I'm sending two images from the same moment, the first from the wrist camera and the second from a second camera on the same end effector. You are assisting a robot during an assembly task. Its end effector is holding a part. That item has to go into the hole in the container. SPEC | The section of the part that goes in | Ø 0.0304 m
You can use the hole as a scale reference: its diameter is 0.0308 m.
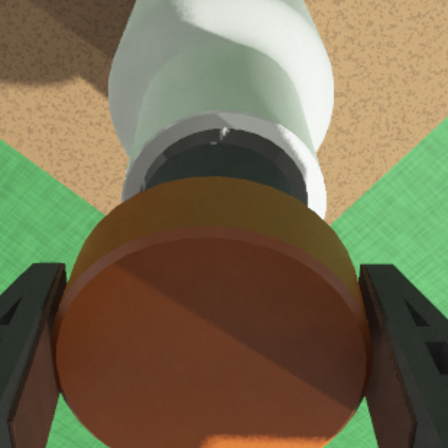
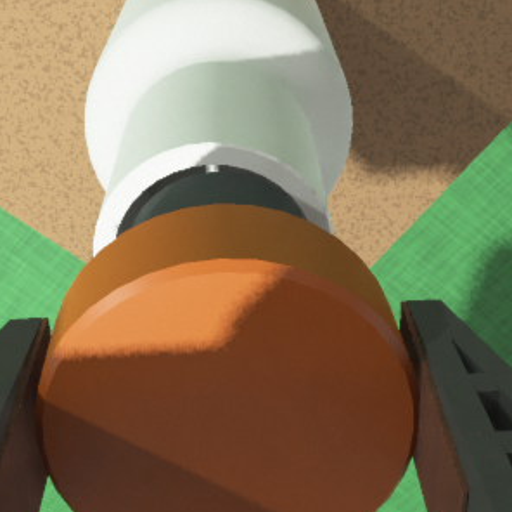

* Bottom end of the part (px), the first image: (219, 216)
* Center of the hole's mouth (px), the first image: (223, 208)
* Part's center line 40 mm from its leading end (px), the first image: (210, 357)
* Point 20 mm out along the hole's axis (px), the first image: (224, 266)
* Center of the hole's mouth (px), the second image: (214, 259)
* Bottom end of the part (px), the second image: (219, 259)
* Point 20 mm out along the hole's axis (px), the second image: (212, 328)
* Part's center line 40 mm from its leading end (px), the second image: (227, 421)
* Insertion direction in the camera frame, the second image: [0.01, -0.50, 0.87]
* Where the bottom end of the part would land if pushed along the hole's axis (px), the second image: (219, 254)
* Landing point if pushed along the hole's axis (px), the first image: (219, 212)

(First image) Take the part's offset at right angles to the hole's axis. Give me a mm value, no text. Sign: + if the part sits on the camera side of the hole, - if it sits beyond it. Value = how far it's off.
-1

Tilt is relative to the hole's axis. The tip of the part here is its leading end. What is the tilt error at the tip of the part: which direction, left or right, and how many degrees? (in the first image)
Right, 2°

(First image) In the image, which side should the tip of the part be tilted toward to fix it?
Left

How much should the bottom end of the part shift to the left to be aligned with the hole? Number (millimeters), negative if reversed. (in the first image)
-1

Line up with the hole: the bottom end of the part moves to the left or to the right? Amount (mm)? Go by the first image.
Right, 1 mm

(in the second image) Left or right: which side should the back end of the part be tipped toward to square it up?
Left

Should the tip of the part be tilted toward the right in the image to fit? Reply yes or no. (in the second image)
yes

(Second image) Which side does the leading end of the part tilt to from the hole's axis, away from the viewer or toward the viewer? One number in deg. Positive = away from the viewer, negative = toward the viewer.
1

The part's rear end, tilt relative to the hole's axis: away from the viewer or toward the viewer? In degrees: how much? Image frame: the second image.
Toward, 1°

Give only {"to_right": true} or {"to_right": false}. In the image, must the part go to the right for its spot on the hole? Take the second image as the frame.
{"to_right": false}

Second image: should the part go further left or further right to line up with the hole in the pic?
further left
